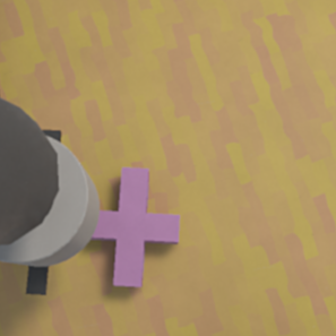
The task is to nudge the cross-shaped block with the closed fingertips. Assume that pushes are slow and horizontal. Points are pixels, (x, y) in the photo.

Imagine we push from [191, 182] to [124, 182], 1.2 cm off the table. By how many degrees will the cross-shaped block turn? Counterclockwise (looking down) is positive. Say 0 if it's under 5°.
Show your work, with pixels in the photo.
In the photo, it goes mostly left.
The center of mass is at [132, 227].
The push's line passes above the center of mass.
Pushing left, above the center of mass, turns it counterclockwise.
Answer: 27
